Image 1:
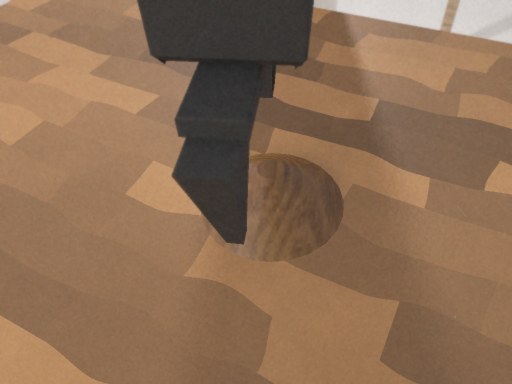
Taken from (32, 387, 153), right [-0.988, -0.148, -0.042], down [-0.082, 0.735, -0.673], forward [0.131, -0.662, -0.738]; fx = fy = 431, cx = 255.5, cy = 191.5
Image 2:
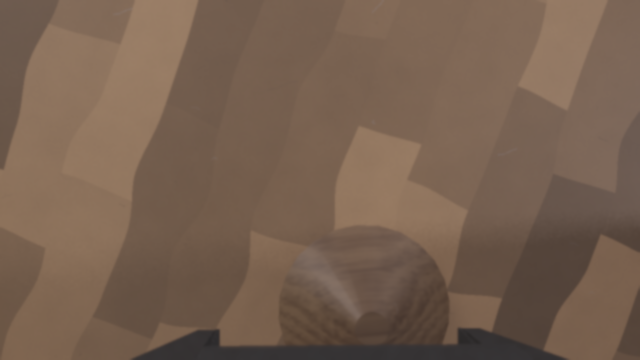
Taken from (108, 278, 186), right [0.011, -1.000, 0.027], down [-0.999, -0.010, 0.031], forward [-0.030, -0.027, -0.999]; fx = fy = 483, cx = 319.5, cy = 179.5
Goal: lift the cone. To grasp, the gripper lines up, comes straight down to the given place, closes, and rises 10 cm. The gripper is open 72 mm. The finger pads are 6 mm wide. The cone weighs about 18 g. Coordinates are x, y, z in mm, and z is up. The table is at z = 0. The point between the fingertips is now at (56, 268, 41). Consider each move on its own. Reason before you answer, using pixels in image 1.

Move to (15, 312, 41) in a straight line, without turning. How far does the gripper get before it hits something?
Path of the gripper's tip: (254, 154) to (366, 262)
Height above the table: 41 mm to 41 mm
Nothing is in the way.
Answer: All the way

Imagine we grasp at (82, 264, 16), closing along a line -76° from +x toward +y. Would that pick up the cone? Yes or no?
Open fingertips: (198, 133) and (199, 254)
Their height above the table: 16 mm
Way in: clear.
Between the pads: nothing. They close 13 mm short of it.
Answer: No
